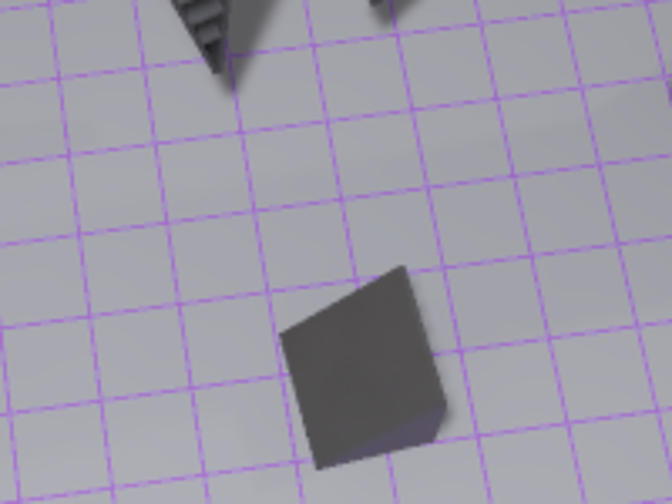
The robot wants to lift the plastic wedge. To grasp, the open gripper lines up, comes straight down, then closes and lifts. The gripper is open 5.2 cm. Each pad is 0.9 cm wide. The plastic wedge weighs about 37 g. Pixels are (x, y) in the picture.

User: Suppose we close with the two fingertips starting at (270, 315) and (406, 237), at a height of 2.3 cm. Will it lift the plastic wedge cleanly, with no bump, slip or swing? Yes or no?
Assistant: No
